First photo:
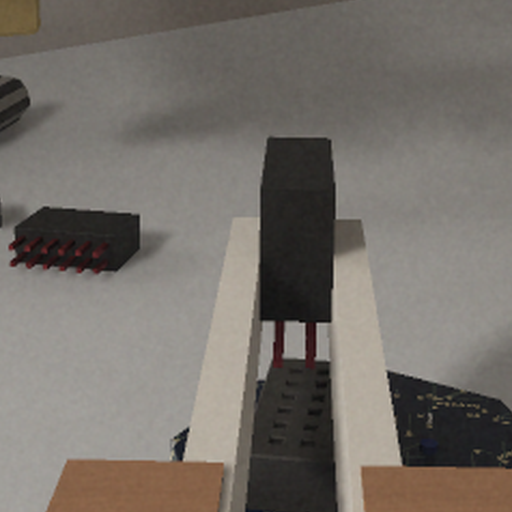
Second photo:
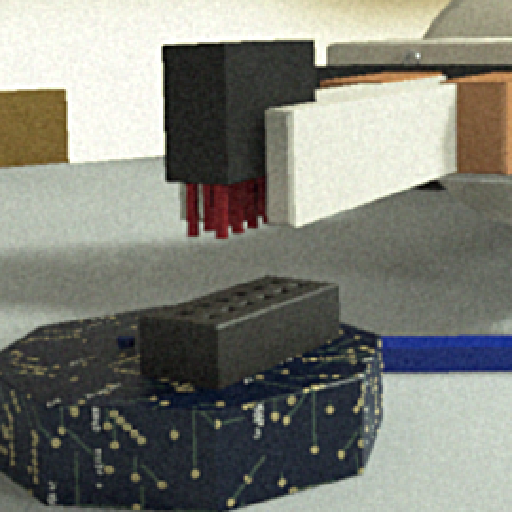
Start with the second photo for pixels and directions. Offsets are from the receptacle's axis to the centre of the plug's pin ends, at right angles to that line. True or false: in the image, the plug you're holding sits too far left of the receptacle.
False
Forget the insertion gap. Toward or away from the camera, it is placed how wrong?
Too much toward the camera
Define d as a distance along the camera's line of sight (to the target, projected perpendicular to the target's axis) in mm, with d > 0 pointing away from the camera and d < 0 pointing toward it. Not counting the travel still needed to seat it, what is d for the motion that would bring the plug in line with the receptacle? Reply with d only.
1.8
